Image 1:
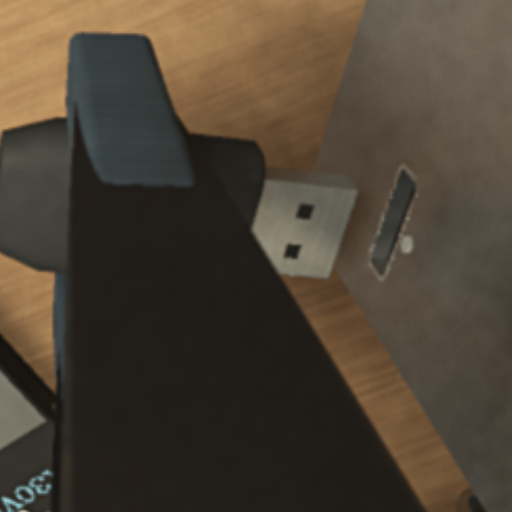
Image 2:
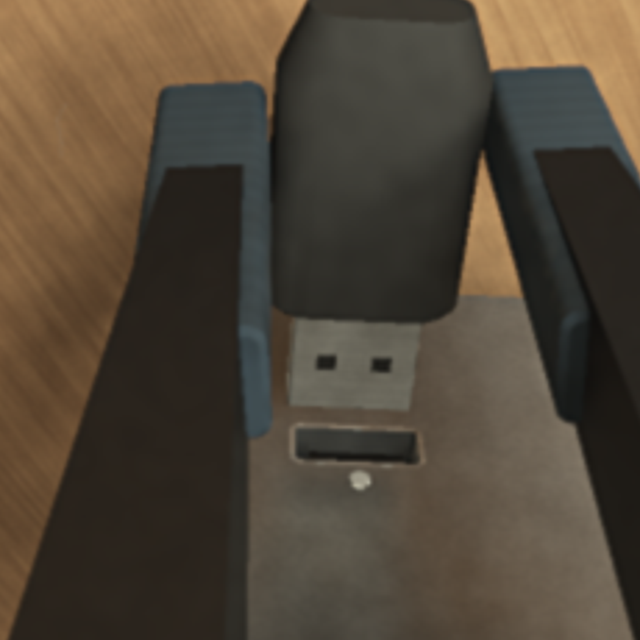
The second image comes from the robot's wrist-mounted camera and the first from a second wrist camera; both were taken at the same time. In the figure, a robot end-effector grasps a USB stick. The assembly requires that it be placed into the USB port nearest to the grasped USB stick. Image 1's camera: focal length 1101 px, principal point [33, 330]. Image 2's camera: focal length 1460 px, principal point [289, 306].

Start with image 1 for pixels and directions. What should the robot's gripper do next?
Shift the USB stick 1.2 mm toward the top of the picture and 0.9 mm toward the viewer. Then slide it straight in.
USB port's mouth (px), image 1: [392, 223]
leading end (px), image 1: [338, 228]
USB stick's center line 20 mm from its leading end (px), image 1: [177, 210]
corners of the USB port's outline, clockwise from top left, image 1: [402, 166], [418, 184], [382, 279], [368, 259]
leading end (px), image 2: [347, 395]
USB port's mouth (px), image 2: [356, 445]
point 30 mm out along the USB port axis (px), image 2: [387, 191]
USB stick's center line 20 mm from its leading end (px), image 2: [366, 224]
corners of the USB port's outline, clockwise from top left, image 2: [294, 426], [416, 431], [420, 465], [295, 459]
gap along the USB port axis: 6.2 mm
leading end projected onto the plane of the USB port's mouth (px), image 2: [341, 443]
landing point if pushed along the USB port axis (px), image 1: [387, 233]
